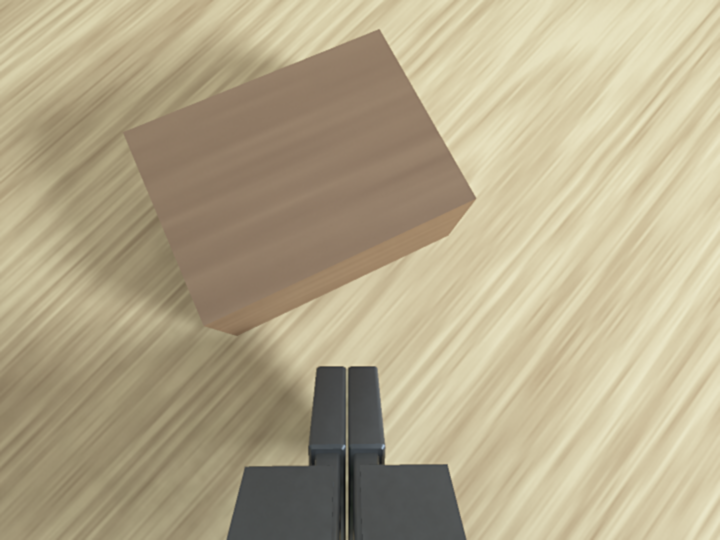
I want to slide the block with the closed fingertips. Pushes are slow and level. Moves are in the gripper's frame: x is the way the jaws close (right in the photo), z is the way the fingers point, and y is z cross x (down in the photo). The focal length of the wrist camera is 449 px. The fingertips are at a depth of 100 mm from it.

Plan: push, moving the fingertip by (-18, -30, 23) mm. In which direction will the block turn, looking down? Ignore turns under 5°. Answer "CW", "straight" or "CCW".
CW
